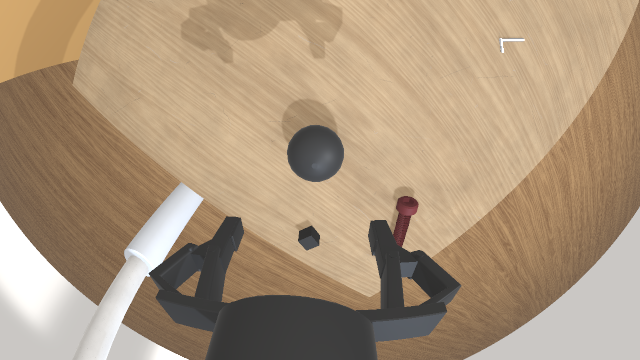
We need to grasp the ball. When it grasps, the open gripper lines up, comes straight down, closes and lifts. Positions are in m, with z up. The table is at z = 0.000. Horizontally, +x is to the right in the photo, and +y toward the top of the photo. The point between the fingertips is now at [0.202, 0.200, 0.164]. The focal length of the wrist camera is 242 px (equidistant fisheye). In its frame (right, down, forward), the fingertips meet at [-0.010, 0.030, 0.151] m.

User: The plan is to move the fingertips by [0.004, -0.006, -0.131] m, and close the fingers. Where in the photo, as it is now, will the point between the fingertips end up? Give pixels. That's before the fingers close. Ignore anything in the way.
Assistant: [316, 154]

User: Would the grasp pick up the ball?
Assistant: Yes
